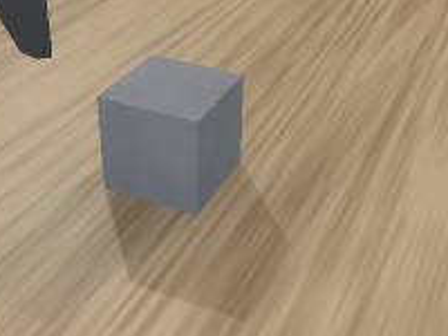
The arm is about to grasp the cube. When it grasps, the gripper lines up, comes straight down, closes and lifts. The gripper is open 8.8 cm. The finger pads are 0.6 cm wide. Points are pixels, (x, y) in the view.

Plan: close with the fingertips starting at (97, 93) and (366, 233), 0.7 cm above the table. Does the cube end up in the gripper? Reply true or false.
true
